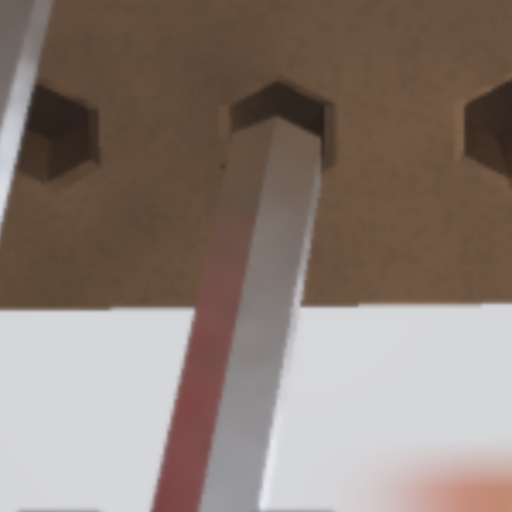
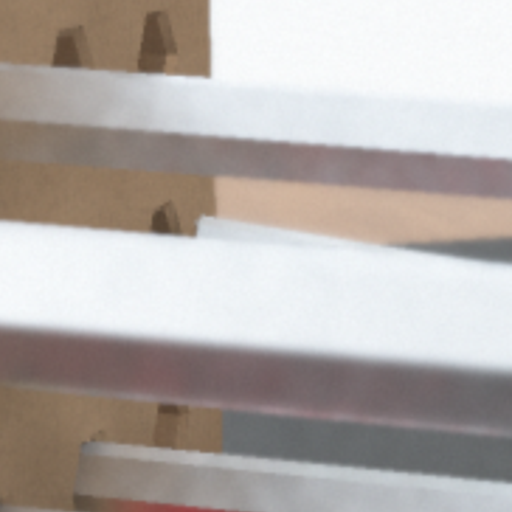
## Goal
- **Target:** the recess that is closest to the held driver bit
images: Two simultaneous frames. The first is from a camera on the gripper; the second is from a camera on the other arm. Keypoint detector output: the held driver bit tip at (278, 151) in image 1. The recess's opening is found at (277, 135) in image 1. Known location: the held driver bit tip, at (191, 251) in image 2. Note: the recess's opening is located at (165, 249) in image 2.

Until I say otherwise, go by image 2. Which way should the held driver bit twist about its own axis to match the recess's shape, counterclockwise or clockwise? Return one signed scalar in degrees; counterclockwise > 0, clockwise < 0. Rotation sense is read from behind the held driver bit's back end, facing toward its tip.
0
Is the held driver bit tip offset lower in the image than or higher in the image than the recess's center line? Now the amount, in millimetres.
0.0 mm
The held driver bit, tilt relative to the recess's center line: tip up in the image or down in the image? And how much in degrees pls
5° up
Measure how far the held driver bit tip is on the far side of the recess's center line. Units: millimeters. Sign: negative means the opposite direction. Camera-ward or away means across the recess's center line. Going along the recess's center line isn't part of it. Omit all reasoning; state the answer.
+0.2
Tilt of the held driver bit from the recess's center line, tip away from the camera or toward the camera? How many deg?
18° toward
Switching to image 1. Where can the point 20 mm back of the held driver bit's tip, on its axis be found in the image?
(239, 354)
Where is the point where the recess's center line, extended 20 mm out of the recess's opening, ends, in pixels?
(283, 261)
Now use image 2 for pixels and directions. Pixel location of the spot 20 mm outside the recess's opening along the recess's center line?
(376, 268)
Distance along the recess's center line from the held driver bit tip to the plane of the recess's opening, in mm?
2.5 mm
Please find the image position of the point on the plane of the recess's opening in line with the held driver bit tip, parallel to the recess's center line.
(166, 249)
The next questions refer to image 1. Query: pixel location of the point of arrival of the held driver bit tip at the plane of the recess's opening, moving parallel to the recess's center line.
(277, 137)
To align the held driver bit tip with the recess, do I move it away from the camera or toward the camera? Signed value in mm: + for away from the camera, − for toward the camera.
-0.2
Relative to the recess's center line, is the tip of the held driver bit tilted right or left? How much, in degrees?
9° right
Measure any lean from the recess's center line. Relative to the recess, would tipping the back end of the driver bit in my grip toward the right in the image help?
Yes
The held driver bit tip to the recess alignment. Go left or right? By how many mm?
0.0 mm
